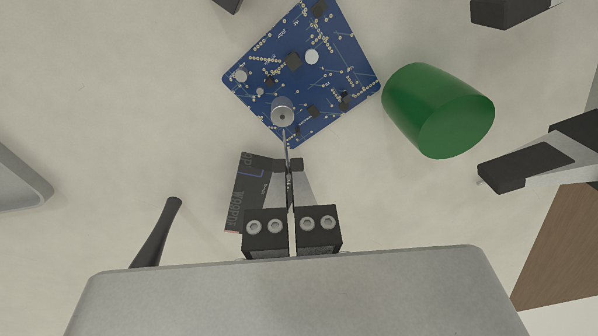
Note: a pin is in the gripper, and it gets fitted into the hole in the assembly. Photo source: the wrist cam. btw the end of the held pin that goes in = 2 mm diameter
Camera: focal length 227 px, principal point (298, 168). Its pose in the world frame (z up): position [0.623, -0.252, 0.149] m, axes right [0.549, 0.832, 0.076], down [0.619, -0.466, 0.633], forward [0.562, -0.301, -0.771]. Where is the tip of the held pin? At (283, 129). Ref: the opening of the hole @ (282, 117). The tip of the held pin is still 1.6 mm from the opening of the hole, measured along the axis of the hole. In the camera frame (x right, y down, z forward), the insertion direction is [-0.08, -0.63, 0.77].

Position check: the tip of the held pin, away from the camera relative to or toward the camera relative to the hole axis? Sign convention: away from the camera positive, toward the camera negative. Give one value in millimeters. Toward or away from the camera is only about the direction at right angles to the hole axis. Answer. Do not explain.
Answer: +8
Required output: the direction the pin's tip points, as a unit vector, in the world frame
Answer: [-0.12, 0.03, -0.99]
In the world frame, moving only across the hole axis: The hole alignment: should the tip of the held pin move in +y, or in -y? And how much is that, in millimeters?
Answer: +y, 4 mm
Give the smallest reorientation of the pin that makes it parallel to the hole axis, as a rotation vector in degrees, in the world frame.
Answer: [-2, -7, 0]
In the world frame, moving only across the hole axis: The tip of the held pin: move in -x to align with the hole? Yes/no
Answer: Yes
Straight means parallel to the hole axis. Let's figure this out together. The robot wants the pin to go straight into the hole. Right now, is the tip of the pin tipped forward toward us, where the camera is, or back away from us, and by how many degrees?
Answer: Forward toward us, 7 degrees.
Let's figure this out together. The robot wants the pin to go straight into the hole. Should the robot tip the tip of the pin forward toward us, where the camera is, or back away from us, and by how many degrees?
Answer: Back away from us, 7 degrees.
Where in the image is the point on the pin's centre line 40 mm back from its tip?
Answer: (288, 174)
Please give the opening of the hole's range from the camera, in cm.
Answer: 14.6 cm
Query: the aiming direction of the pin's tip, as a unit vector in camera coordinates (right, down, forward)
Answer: [-0.12, -0.71, 0.69]
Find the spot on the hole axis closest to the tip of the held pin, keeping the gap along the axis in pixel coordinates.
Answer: (282, 118)
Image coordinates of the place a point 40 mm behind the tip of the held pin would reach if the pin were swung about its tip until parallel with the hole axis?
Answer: (285, 168)
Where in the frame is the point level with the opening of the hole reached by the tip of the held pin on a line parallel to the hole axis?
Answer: (283, 127)
